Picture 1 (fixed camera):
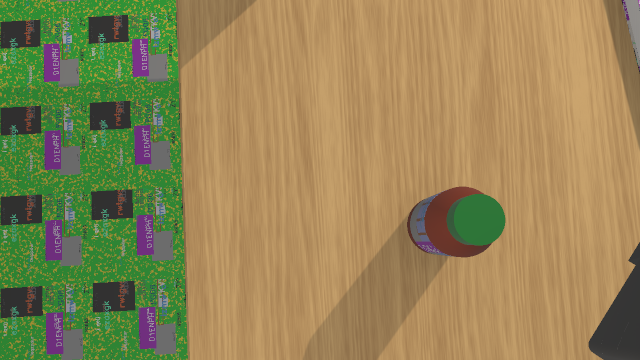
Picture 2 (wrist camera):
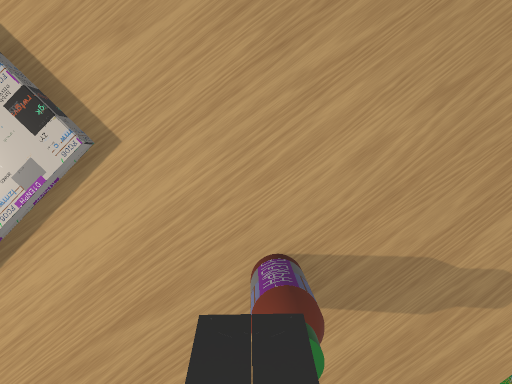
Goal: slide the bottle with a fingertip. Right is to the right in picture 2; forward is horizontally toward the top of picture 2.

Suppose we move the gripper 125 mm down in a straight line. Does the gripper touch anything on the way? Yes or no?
No
